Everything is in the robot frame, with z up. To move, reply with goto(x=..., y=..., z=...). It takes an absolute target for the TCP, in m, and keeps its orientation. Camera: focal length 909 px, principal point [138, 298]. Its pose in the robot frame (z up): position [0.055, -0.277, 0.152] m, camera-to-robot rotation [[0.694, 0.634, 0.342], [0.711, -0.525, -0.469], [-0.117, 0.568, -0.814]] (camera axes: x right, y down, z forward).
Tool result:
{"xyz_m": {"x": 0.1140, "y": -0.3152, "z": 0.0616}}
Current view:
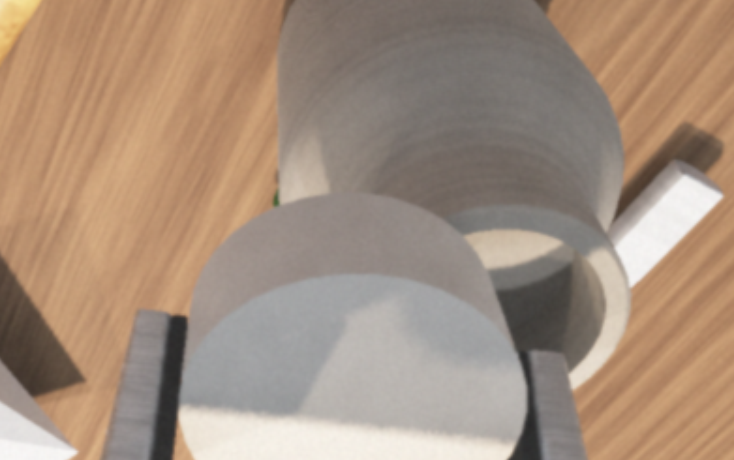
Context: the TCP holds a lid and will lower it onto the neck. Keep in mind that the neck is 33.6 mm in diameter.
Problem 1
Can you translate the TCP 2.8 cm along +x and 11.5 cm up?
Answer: goto(x=0.1420, y=-0.3152, z=0.1766)
